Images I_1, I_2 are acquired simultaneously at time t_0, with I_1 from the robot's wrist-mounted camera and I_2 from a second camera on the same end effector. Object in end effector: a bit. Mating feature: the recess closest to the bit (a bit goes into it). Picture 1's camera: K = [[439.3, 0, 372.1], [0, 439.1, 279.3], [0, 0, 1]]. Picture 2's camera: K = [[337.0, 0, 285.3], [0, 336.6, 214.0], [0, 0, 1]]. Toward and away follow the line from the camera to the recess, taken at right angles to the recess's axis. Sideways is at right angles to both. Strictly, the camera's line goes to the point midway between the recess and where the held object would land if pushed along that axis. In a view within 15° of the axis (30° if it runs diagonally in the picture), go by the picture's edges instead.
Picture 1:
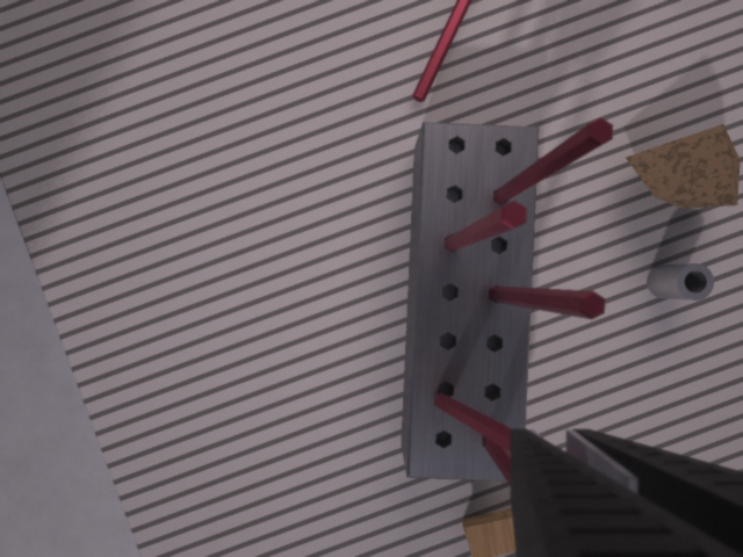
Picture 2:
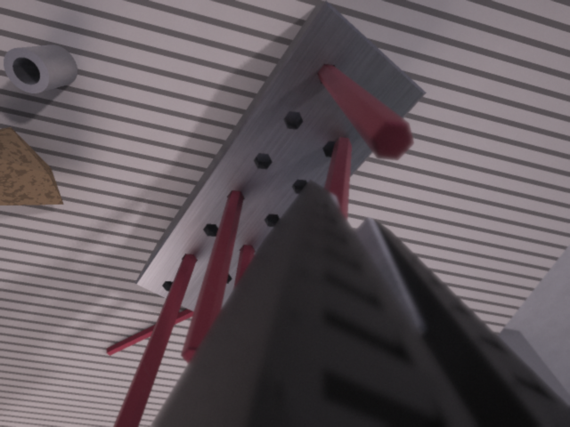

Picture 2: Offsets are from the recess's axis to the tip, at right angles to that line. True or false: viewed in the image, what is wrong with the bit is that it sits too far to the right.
True
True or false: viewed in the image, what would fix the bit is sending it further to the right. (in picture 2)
False
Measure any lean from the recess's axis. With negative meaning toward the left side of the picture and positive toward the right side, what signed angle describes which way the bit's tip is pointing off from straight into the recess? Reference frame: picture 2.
+9°
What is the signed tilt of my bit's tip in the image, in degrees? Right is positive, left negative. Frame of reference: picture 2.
9°
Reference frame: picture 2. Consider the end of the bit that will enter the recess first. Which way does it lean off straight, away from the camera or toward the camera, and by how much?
Away from the camera, 8°
